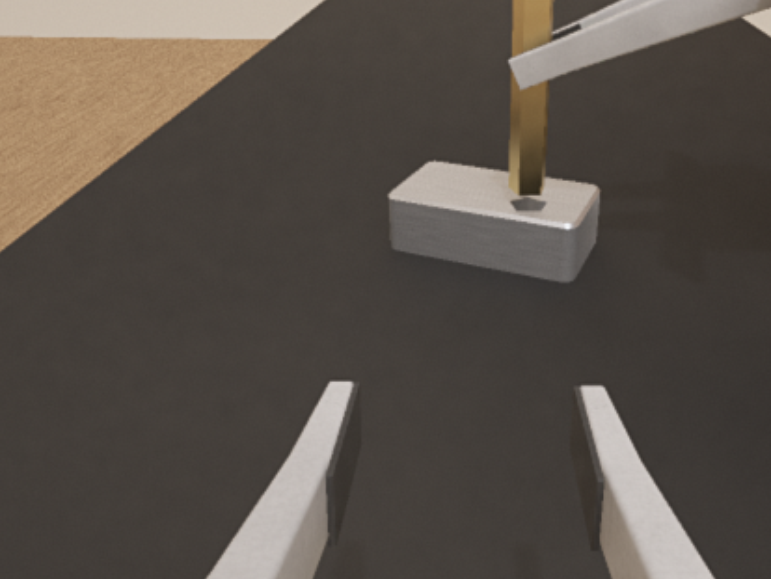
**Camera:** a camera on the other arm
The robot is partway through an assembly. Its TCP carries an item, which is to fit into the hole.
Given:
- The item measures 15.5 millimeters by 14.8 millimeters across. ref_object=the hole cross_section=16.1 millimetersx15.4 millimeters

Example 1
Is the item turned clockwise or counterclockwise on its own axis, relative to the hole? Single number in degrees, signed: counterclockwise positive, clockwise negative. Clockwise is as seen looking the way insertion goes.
8

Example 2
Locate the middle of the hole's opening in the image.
(528,204)

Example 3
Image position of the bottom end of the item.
(527,190)

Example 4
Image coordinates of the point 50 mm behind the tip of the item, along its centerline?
(531,73)

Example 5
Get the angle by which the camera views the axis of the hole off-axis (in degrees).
66°

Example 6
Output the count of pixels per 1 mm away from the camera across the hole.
0.9

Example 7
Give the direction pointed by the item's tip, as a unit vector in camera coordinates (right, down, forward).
[0.00, 0.89, 0.45]

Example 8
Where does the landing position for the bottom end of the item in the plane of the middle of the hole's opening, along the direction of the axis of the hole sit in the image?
(526,205)

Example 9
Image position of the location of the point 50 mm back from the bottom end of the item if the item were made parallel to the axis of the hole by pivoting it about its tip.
(531,73)

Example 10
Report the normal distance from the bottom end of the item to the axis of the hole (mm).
2 mm
